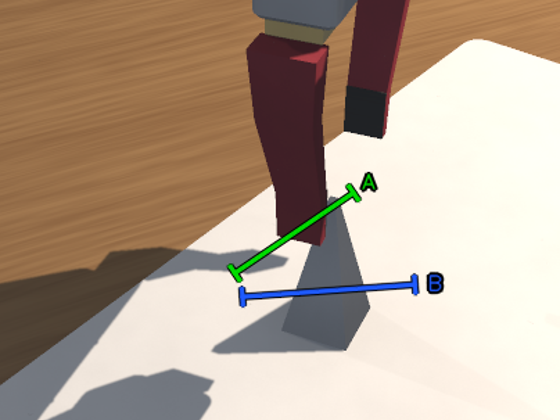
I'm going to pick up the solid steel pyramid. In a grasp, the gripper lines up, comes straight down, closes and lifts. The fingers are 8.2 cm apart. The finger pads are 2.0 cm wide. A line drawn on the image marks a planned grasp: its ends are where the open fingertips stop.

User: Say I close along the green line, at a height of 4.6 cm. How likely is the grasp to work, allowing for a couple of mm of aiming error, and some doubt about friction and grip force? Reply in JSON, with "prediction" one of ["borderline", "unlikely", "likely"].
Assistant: {"prediction": "unlikely"}
